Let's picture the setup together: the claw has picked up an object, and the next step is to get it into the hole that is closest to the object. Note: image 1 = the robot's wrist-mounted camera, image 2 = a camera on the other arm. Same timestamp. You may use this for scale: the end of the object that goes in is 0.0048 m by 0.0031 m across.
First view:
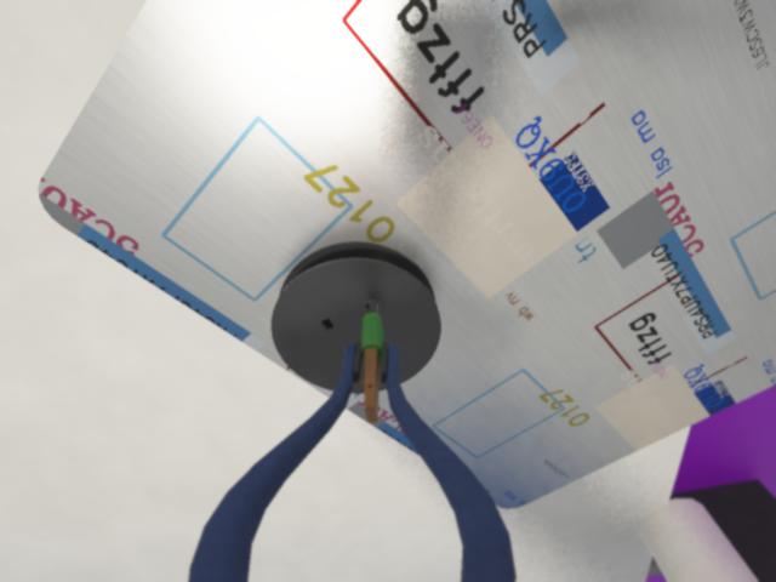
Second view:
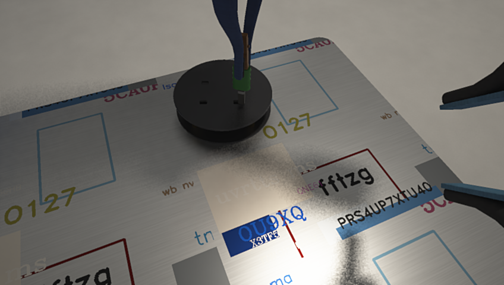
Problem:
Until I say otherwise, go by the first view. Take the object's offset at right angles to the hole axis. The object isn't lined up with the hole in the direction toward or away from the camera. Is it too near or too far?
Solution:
Too near

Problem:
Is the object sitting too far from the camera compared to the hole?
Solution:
No

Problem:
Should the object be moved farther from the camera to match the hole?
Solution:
Yes

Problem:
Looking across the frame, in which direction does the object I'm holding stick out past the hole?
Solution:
To the right.
